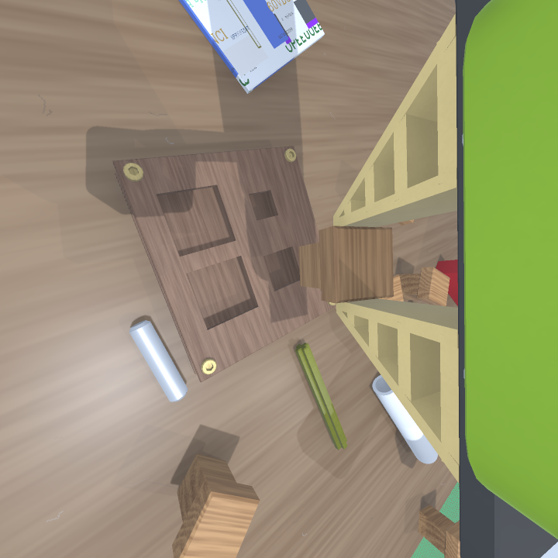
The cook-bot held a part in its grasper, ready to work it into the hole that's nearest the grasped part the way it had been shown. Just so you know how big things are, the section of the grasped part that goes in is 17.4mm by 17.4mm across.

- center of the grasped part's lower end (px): (316, 265)
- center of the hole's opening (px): (283, 268)
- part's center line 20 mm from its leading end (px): (343, 264)
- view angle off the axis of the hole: 32 degrees
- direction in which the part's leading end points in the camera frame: [-0.37, -0.03, 0.93]
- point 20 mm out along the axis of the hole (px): (305, 265)
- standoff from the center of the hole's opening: 26.6 mm
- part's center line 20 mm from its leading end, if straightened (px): (350, 261)
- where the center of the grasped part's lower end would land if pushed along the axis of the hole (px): (285, 269)
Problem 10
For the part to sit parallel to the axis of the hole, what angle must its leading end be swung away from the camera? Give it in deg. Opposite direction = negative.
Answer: -9
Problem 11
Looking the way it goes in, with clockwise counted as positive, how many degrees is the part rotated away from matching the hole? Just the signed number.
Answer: +16
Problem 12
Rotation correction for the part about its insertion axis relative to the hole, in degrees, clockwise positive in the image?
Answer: -16
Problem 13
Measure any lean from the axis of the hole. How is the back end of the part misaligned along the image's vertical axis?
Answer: Tilted down
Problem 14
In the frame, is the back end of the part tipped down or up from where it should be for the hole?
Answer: down
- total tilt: 9 degrees
